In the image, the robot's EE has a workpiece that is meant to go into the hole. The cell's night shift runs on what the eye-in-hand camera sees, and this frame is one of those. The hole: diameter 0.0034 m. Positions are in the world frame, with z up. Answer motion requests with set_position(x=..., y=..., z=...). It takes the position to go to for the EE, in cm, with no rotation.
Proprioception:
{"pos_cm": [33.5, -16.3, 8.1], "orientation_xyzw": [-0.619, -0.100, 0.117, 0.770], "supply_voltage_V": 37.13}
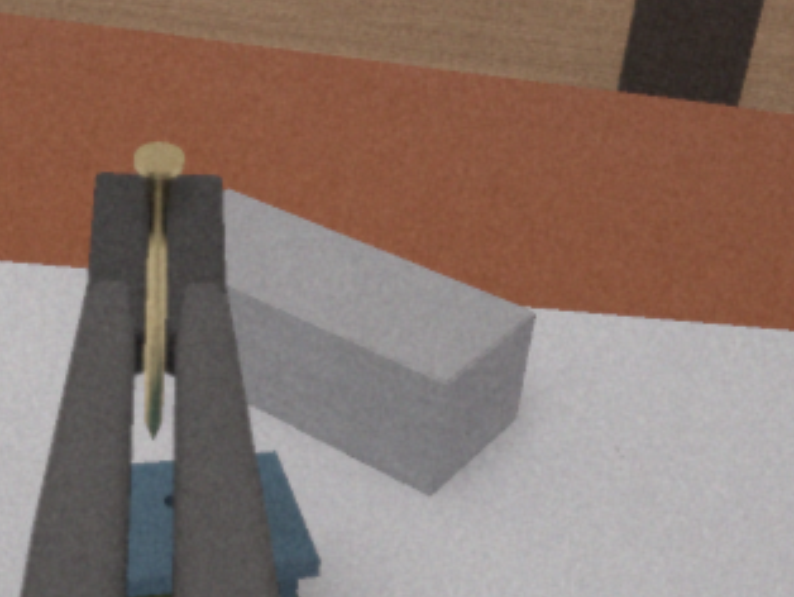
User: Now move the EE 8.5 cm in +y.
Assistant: set_position(x=33.5, y=-7.8, z=8.1)

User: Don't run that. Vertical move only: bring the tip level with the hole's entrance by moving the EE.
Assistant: set_position(x=33.5, y=-16.3, z=6.8)
